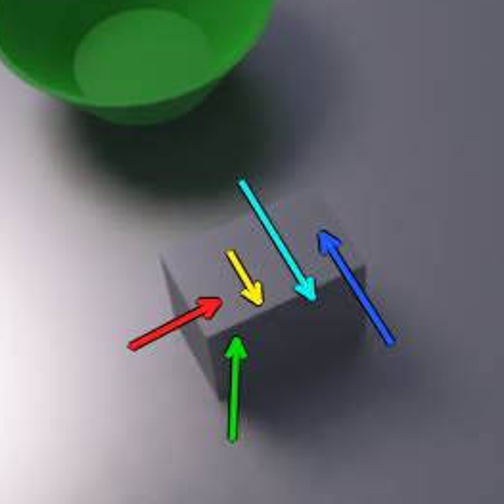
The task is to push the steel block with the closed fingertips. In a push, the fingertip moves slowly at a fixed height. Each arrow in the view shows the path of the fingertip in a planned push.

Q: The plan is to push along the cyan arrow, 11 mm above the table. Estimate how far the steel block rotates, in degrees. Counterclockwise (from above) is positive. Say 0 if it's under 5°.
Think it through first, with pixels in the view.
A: The push goes from [241, 182] to [311, 296].
In the view, it goes mostly down.
The center of mass is at [266, 294]. Projected to the push's height, it's at [269, 315].
The push's line passes right of the center of mass.
Pushing down, right of the center of mass, turns it clockwise.
Answer: -36
